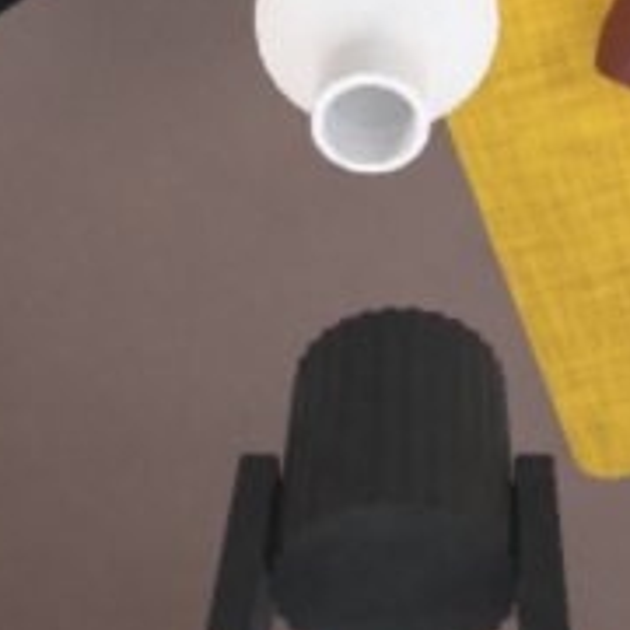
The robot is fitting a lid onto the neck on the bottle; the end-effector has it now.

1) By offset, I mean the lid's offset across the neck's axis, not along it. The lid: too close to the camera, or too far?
Too close
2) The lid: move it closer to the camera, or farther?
Farther
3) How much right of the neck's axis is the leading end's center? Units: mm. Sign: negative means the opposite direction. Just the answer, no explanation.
4.7
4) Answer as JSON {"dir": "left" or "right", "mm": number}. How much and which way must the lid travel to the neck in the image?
{"dir": "left", "mm": 4.7}
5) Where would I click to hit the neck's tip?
[370, 125]
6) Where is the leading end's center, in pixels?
[399, 386]
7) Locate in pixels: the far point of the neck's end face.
[368, 173]
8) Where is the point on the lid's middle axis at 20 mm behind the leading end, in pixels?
[395, 567]
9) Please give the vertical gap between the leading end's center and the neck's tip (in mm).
47.4 mm
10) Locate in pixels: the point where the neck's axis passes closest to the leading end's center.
[351, 397]
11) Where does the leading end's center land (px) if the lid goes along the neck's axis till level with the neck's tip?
[405, 116]
